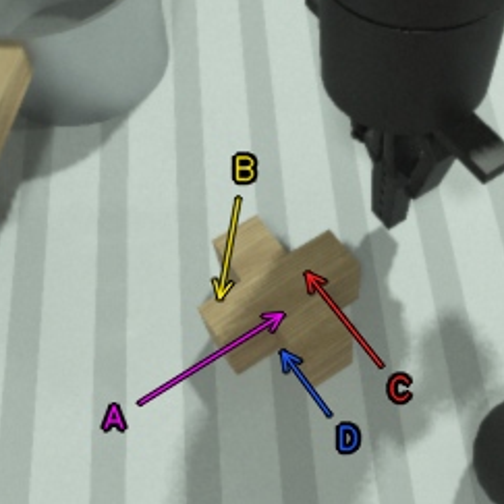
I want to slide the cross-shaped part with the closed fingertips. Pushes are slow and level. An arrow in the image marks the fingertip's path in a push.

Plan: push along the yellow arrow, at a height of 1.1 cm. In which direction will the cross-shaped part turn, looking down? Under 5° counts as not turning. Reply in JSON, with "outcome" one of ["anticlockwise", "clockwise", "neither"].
{"outcome": "anticlockwise"}
